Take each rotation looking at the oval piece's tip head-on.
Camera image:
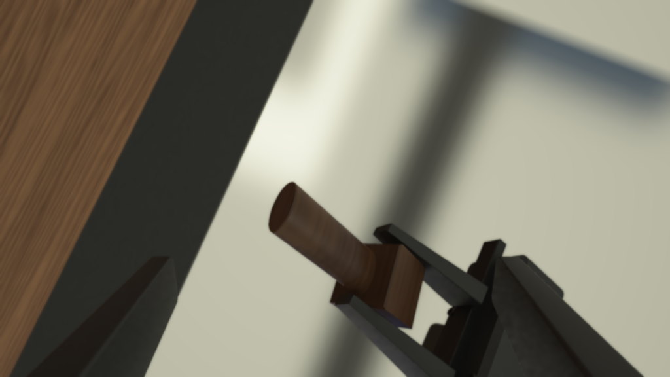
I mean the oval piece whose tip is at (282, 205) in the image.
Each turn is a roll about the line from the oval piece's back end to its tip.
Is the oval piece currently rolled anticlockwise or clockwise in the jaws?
Anticlockwise

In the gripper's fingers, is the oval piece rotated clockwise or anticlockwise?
Anticlockwise
